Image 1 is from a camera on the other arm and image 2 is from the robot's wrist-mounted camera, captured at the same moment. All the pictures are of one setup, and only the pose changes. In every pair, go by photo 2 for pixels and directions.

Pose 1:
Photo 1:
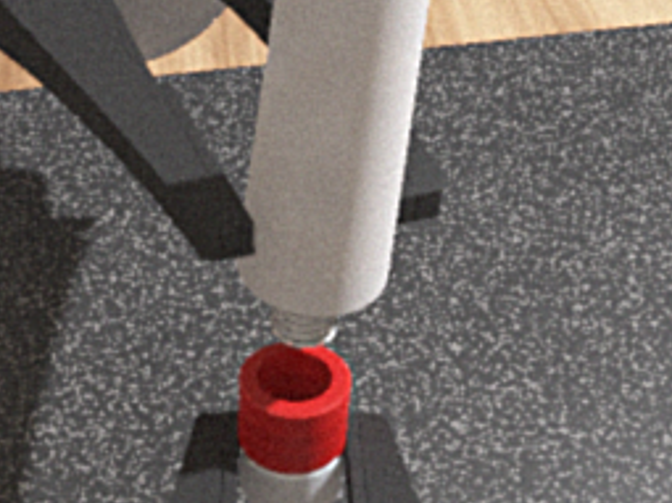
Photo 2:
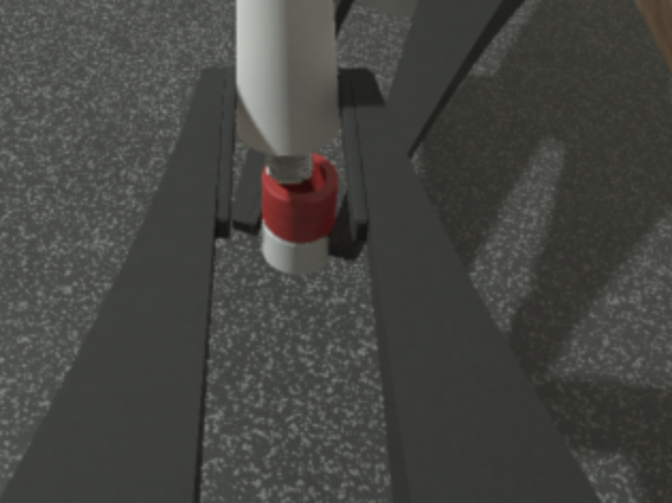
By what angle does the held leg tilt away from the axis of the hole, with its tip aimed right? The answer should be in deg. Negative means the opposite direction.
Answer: 3
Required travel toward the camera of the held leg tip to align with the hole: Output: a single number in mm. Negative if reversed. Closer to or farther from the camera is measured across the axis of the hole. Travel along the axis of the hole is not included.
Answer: -4.3
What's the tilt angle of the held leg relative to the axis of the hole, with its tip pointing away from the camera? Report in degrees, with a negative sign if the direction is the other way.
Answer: -5
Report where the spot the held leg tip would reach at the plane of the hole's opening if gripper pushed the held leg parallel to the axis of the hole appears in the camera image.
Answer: [289, 188]
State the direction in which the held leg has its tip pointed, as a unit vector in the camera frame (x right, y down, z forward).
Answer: [0.05, 0.84, 0.54]

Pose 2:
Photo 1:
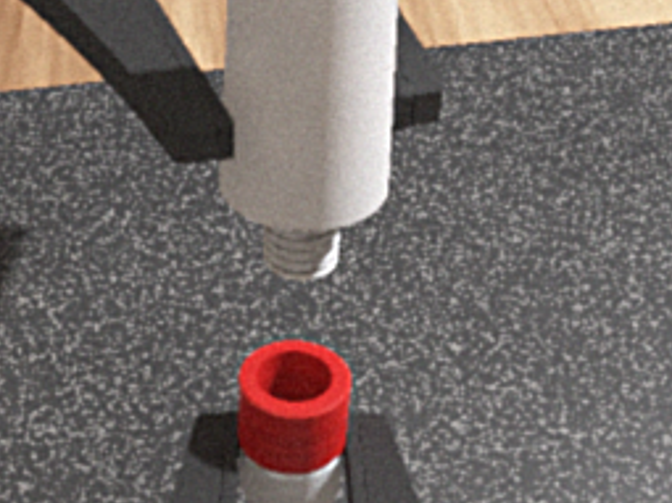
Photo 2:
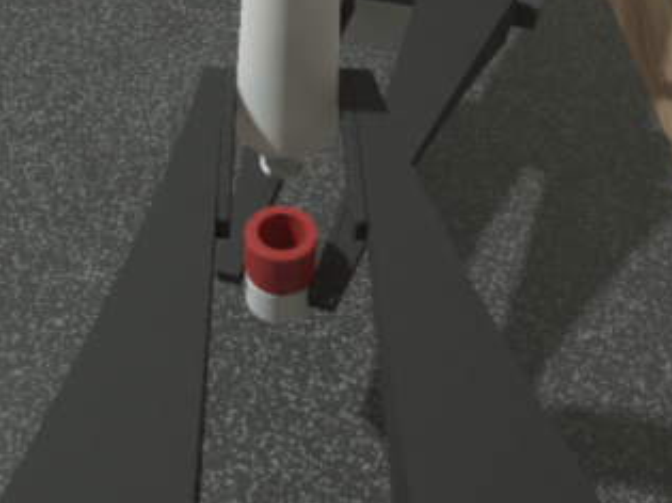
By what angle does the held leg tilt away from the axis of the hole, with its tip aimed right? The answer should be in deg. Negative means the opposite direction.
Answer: 0
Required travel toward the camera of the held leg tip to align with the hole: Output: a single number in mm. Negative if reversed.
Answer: 0.0
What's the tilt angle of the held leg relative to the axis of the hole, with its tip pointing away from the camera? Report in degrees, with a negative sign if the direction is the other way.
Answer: 0
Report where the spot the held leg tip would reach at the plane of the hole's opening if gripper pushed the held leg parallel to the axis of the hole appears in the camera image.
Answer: [281, 231]
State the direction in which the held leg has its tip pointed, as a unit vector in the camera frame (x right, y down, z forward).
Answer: [-0.01, 0.78, 0.63]

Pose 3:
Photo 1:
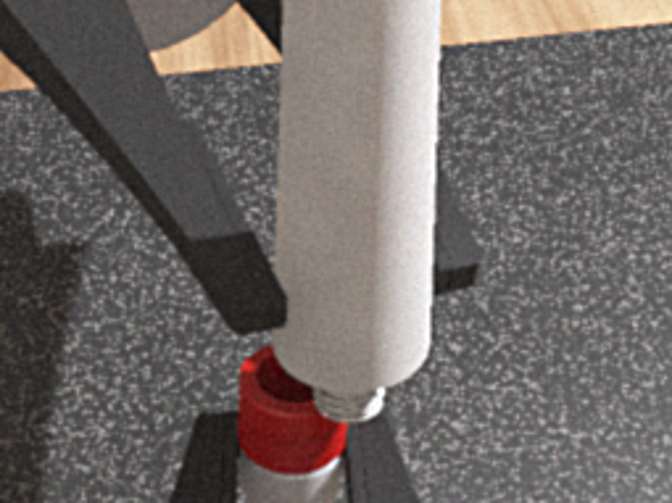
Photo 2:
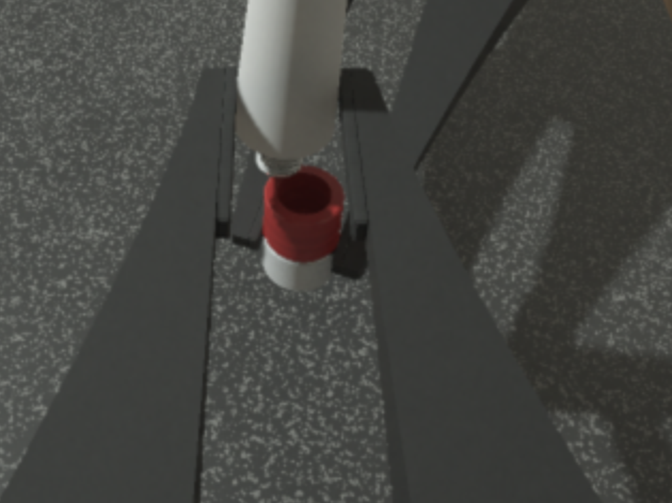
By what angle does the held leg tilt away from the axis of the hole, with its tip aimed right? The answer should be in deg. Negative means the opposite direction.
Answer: -3
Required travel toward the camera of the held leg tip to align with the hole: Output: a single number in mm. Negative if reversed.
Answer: 7.8
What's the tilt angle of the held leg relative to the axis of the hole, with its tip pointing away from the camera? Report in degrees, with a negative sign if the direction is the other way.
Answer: 0
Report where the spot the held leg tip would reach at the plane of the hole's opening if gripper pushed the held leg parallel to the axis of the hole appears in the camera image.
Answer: [279, 164]
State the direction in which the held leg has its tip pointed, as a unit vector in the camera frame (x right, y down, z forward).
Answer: [-0.06, 0.74, 0.67]

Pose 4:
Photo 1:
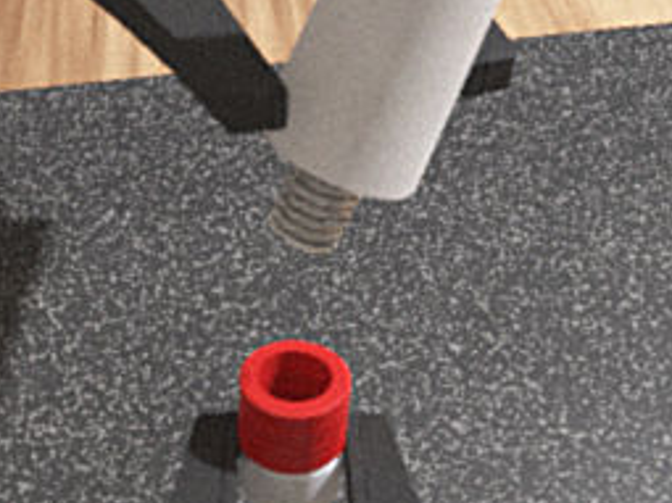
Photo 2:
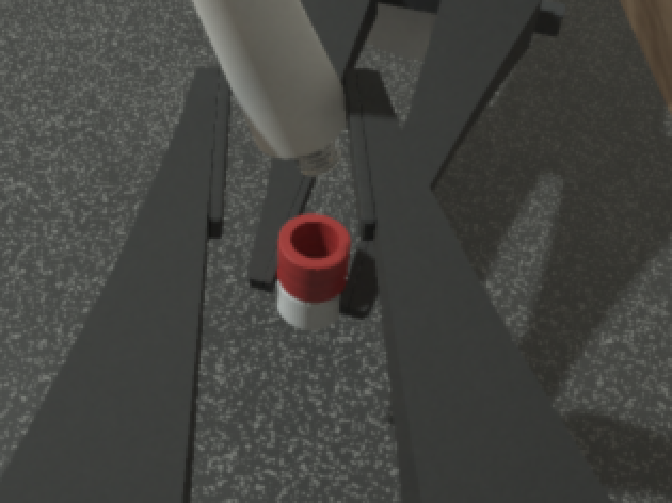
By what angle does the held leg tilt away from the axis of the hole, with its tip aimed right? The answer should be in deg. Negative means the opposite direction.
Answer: 22
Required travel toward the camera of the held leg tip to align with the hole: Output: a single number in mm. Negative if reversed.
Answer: 0.0
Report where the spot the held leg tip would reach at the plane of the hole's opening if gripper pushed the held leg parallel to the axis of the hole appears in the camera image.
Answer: [314, 239]
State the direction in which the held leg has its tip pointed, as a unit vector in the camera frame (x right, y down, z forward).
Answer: [0.37, 0.73, 0.58]

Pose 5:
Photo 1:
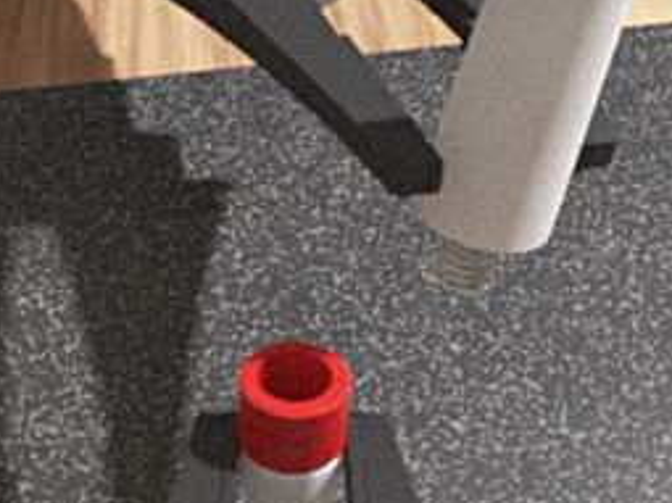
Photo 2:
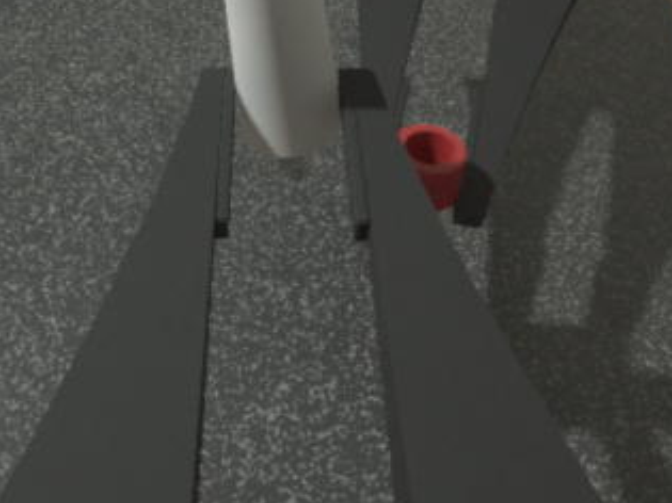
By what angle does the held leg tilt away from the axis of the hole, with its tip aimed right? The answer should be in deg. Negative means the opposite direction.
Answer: 8
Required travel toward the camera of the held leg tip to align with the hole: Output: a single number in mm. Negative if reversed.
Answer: -16.0
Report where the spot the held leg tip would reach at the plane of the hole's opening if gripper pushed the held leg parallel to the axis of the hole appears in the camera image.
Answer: [297, 180]
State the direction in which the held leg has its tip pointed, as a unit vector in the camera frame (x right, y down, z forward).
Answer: [0.14, 0.78, 0.60]

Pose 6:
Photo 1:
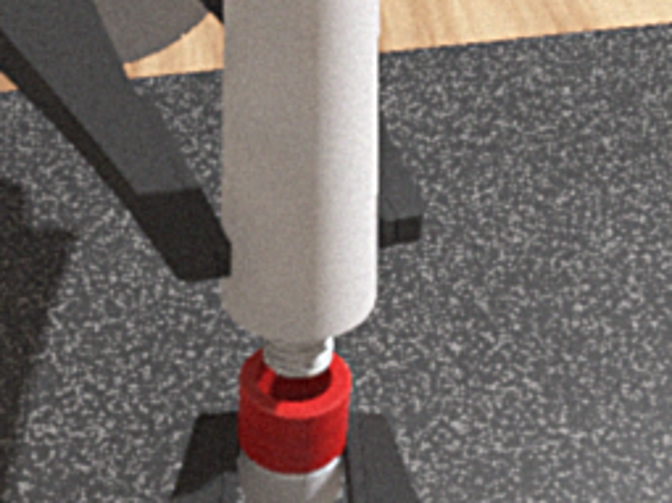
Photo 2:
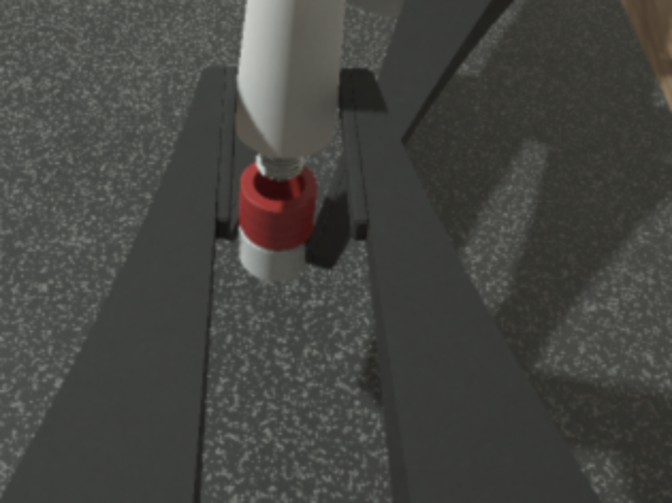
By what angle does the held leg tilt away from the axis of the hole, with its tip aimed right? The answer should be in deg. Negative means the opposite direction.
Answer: -2
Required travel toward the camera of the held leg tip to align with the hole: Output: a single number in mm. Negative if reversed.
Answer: 0.7
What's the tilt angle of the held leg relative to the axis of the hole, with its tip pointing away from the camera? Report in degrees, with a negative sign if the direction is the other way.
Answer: 0
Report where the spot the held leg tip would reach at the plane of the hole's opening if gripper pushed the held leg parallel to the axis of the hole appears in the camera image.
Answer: [279, 180]
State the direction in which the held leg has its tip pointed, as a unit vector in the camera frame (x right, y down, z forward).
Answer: [-0.05, 0.78, 0.62]
